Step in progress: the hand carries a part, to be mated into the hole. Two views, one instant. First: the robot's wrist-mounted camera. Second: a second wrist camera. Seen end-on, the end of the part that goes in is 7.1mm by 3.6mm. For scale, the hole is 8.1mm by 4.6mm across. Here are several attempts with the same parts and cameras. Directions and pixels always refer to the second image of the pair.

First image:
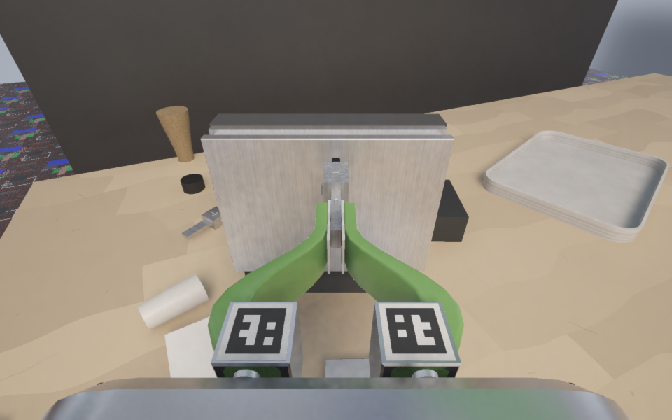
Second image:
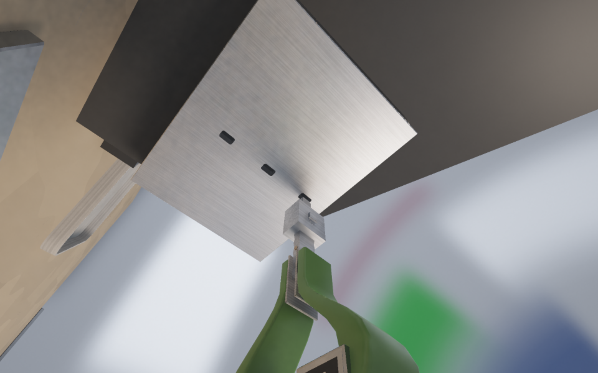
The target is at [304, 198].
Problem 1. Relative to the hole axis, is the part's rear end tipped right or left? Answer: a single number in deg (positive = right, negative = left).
0
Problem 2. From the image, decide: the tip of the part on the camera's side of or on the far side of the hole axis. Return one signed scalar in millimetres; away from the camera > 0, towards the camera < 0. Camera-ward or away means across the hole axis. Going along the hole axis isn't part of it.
0.0
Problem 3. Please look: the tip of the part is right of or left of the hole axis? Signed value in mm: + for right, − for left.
0.0

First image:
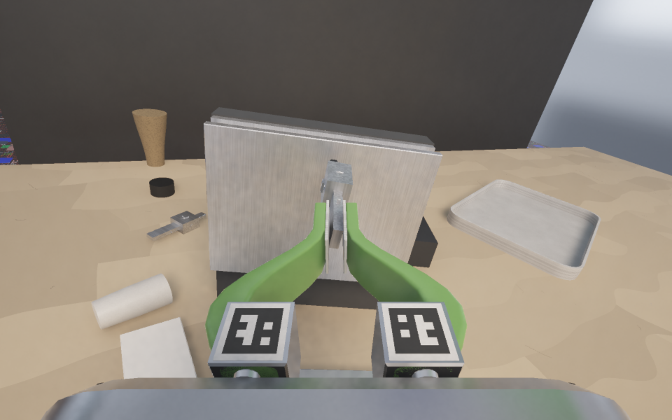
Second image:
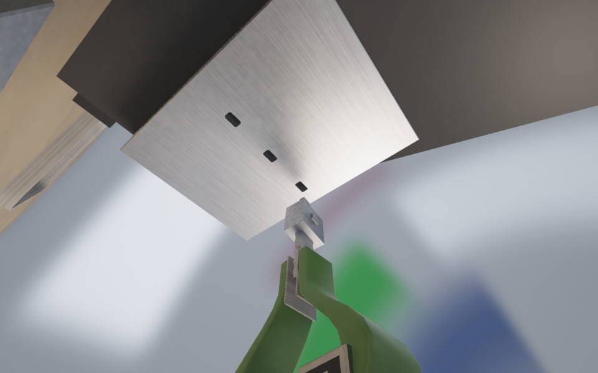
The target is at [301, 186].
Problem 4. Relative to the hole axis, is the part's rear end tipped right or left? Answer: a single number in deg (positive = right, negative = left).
-2
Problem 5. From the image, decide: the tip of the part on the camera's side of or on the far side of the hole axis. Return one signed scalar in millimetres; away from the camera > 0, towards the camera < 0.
3.3
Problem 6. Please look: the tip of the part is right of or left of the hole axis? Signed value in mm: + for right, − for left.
1.7

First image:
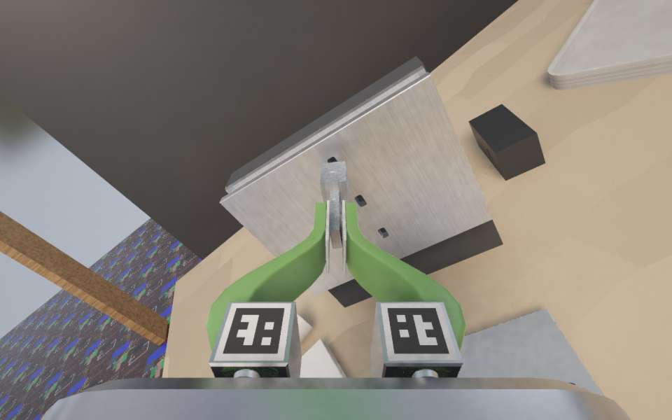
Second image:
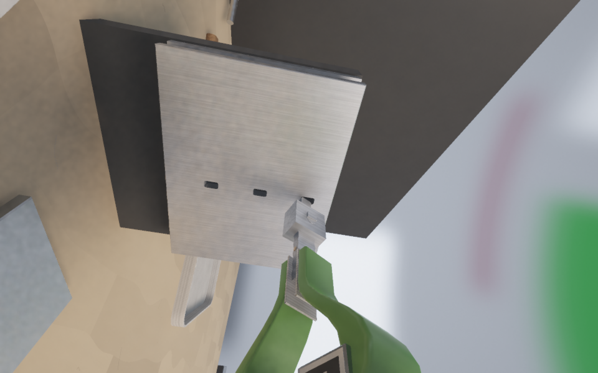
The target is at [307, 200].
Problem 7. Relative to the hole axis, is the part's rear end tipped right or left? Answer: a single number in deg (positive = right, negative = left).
0
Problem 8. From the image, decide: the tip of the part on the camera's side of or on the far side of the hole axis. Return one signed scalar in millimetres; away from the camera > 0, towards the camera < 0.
-0.2
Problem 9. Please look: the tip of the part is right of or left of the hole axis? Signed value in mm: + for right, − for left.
-1.5

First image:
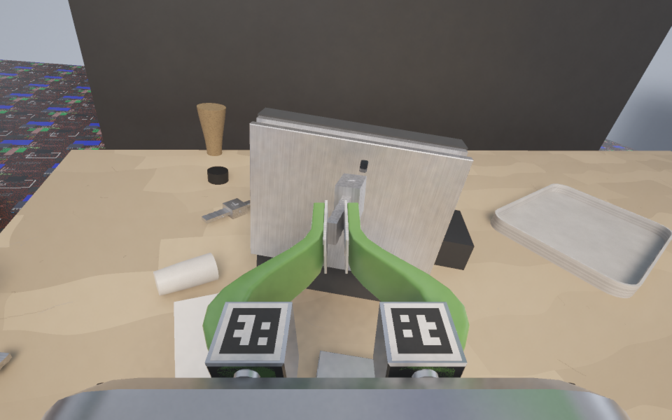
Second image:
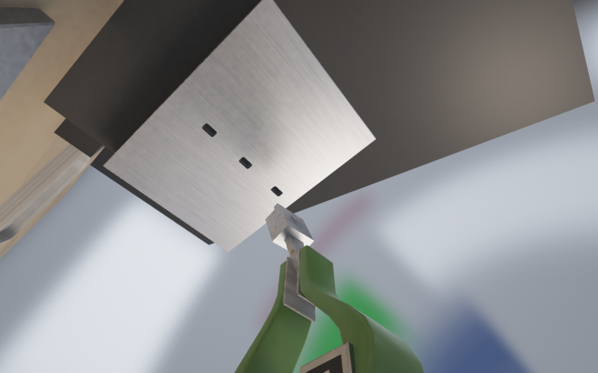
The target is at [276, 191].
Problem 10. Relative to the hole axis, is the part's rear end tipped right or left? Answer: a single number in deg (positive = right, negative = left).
10
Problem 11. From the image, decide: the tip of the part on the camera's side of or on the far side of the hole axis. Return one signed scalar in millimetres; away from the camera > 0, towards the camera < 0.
-2.4
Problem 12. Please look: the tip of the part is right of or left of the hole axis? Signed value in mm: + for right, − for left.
0.7

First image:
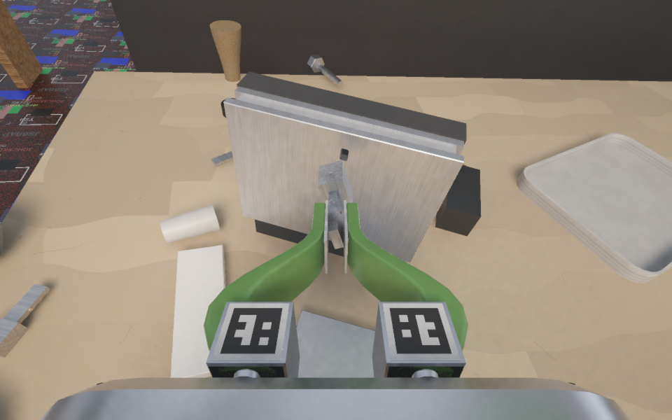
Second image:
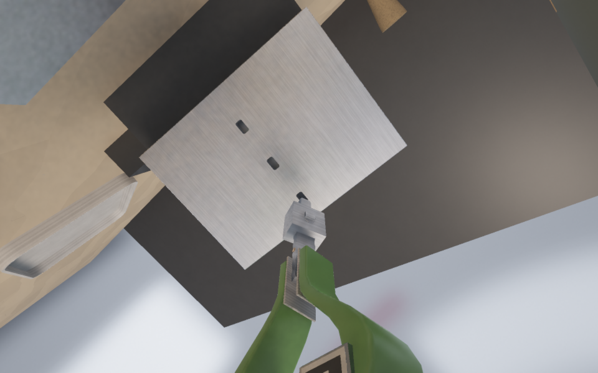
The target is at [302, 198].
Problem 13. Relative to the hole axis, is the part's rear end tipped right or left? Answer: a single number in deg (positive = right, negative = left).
-3
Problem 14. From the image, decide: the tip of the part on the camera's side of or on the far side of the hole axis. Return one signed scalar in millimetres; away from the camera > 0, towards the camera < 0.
-1.1
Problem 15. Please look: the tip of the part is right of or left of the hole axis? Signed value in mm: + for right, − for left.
1.3

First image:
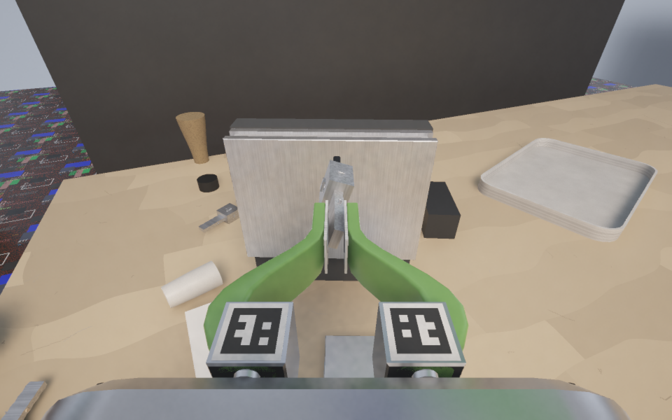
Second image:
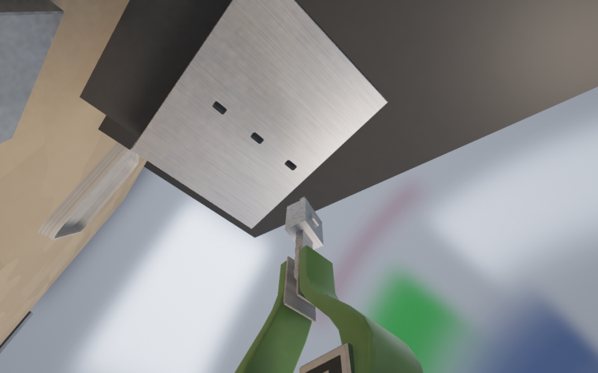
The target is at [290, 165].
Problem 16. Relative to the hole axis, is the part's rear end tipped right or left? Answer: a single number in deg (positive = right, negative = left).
-2
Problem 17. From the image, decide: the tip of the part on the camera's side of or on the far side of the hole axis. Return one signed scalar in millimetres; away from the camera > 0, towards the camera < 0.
8.1
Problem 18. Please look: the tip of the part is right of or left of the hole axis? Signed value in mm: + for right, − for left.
8.6
